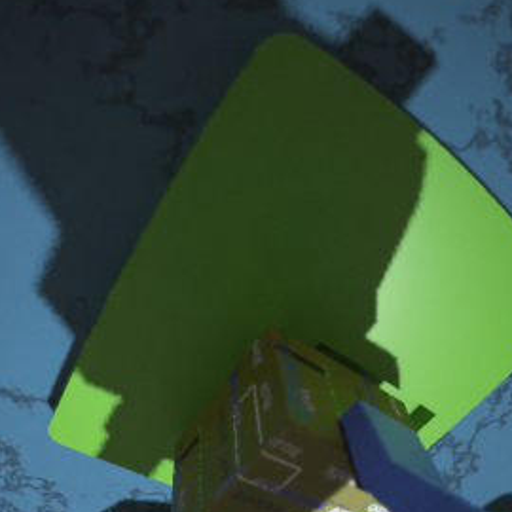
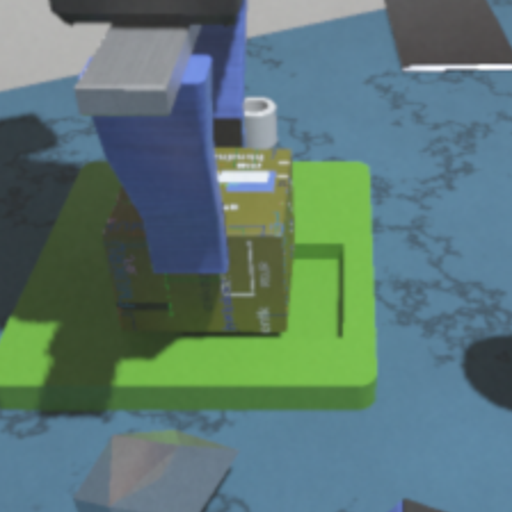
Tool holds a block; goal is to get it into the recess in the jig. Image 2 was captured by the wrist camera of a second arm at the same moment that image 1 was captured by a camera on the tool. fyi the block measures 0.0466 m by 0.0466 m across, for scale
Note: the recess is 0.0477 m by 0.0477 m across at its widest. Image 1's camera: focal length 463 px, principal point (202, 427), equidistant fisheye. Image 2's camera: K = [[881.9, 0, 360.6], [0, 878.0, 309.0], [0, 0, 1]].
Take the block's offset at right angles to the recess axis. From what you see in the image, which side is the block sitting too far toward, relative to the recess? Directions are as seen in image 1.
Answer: The left

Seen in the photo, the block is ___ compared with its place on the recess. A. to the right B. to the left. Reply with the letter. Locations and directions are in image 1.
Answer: B

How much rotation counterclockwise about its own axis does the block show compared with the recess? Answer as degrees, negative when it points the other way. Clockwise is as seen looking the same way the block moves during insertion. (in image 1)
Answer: -0.1

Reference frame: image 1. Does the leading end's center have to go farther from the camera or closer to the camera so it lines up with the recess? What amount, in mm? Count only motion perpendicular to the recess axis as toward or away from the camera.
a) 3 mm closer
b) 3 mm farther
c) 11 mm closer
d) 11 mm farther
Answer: d

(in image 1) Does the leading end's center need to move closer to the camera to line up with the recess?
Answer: no

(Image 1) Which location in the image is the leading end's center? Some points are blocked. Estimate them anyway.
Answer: (289, 422)

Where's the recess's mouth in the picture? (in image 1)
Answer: (330, 435)

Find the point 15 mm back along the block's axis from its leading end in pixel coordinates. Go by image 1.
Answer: (296, 462)

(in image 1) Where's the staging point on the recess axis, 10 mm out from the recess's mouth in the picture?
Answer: (336, 460)

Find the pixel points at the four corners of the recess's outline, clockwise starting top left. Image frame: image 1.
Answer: (320, 341), (436, 414), (335, 501), (219, 456)

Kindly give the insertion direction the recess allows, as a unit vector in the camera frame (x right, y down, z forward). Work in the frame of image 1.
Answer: [0.00, -0.69, 0.72]

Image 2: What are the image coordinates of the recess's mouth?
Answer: (265, 287)

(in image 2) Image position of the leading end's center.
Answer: (214, 284)

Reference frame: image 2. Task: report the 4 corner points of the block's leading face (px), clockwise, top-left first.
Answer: (153, 241), (292, 242), (284, 332), (125, 331)

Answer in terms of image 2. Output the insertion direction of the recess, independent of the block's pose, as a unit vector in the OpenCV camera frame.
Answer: [-0.01, 0.78, 0.63]

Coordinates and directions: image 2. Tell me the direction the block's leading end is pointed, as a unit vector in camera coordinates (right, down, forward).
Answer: [-0.01, 0.78, 0.63]

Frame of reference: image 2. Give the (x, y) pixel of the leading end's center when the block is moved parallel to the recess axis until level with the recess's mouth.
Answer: (215, 288)

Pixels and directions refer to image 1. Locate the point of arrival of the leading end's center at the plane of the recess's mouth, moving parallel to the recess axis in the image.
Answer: (288, 417)

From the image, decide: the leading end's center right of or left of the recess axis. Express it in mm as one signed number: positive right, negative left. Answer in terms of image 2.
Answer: -15

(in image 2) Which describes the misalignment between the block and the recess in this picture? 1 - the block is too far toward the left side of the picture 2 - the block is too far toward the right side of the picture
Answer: 1

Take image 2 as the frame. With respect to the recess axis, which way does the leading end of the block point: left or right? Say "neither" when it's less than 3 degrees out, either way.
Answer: neither
